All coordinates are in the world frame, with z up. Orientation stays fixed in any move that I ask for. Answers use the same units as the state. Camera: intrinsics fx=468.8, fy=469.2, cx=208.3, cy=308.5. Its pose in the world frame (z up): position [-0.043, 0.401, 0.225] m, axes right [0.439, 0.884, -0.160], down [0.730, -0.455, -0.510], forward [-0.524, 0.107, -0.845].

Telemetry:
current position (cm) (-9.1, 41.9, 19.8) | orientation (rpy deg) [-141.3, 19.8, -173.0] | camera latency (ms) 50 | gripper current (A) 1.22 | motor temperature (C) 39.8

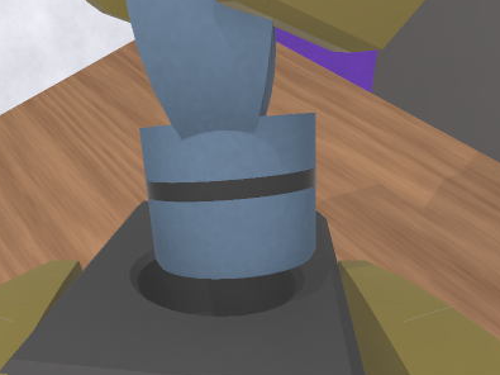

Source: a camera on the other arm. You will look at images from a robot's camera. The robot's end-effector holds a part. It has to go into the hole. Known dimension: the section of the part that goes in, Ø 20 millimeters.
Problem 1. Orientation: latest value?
[-141.3, 19.8, -173.0]
